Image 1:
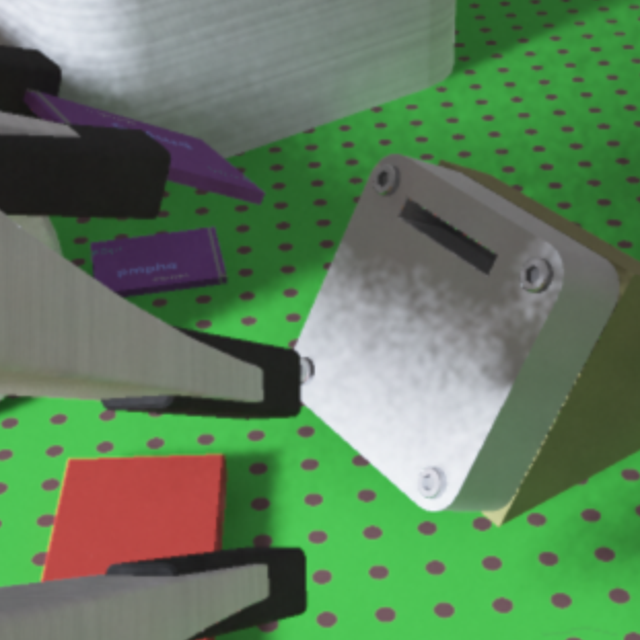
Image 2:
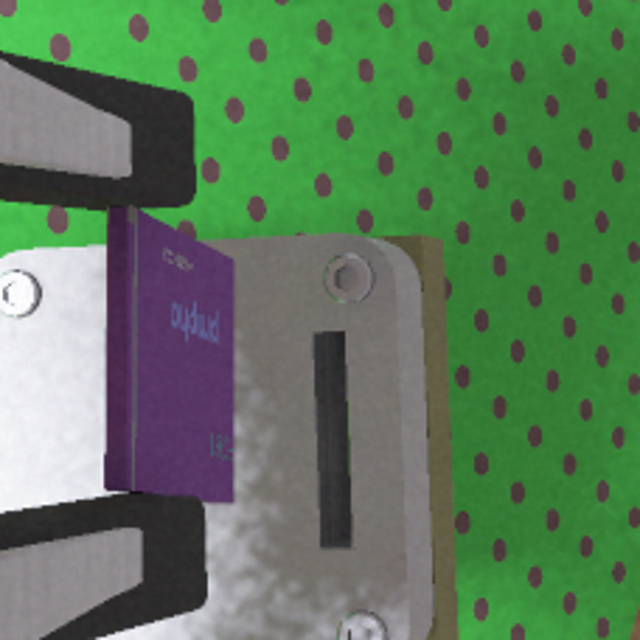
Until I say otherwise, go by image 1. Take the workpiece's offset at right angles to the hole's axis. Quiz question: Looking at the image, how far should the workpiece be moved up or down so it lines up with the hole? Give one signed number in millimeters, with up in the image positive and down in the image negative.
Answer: -1.7 mm
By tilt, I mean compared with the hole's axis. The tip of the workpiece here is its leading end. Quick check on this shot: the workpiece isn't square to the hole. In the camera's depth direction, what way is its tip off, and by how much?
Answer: Toward the camera, 6°
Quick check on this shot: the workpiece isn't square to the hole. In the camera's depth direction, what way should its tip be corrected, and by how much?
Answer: Away from the camera, 6°
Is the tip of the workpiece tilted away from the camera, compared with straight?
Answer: No
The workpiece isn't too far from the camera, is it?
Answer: Yes, it is.
